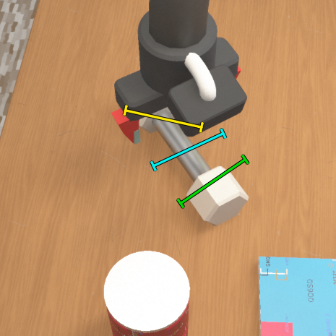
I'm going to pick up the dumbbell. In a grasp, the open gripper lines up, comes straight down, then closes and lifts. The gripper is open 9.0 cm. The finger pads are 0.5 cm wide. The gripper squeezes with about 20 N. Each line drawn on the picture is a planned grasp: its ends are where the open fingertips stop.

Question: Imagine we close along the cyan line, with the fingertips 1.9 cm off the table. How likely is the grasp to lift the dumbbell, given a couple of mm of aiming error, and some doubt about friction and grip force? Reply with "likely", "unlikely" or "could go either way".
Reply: likely
